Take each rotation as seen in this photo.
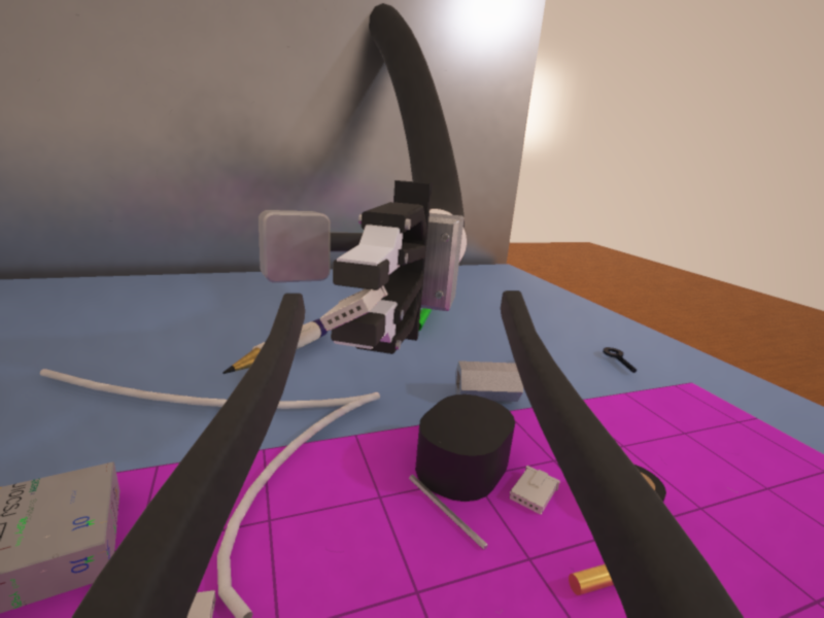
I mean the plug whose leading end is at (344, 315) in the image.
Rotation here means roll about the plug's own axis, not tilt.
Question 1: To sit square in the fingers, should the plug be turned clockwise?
Yes
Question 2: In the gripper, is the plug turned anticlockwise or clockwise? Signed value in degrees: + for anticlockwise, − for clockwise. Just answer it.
+31.8
